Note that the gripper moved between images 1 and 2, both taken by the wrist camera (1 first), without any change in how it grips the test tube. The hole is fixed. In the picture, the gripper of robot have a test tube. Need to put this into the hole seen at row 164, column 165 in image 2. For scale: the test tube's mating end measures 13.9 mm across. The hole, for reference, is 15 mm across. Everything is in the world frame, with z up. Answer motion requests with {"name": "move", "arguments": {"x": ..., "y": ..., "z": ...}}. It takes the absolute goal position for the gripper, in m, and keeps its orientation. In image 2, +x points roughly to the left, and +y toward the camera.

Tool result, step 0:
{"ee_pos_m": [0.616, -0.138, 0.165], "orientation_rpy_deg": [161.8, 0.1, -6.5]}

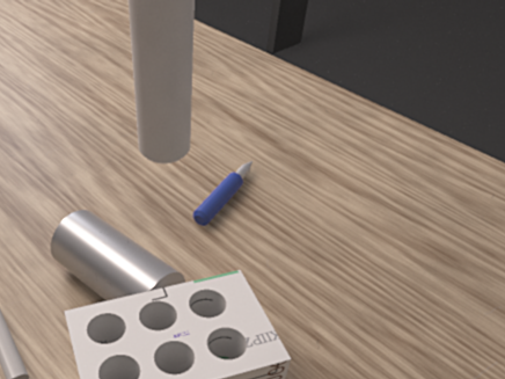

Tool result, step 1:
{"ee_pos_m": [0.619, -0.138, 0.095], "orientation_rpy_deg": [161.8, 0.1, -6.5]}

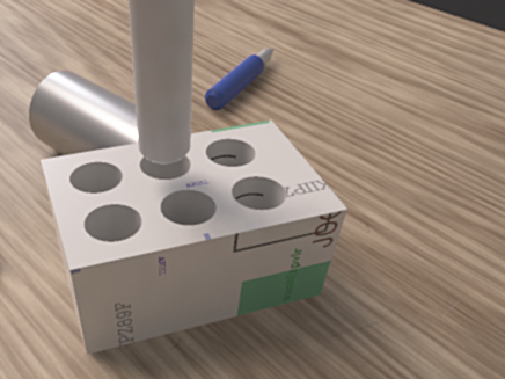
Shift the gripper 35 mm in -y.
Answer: {"name": "move", "arguments": {"x": 0.619, "y": -0.173, "z": 0.095}}
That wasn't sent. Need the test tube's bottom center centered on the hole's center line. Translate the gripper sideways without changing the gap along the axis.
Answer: {"name": "move", "arguments": {"x": 0.618, "y": -0.145, "z": 0.095}}
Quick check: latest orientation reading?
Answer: [161.8, 0.1, -6.5]
